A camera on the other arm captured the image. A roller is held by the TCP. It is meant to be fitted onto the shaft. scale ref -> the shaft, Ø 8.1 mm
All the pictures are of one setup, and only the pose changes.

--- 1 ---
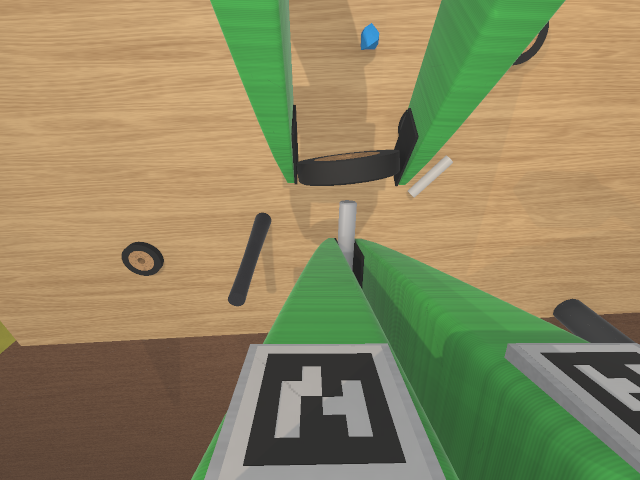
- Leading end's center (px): (348, 176)

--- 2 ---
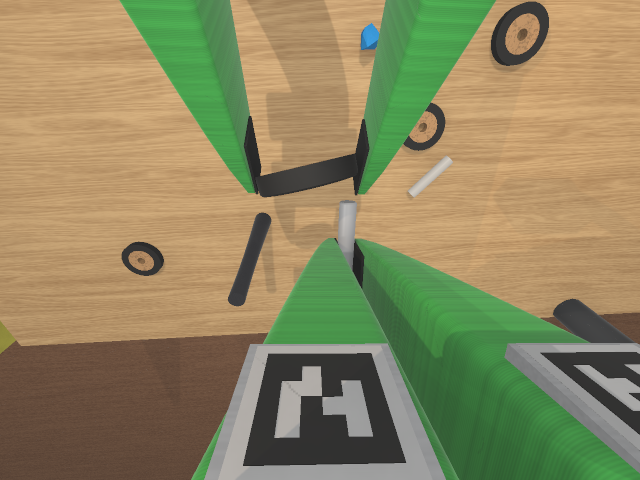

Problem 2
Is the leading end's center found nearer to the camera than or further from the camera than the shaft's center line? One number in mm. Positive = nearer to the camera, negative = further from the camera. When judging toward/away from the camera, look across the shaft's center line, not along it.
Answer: -3
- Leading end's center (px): (309, 184)
